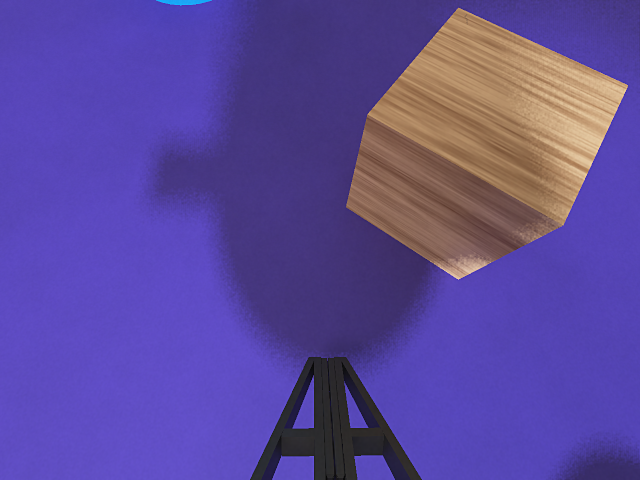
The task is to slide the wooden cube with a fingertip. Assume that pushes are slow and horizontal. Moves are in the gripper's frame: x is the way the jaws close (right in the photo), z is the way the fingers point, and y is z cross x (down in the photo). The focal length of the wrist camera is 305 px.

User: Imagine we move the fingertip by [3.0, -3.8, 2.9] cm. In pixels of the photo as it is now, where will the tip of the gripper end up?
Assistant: [411, 217]

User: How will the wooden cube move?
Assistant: It slides along with almost no turn.
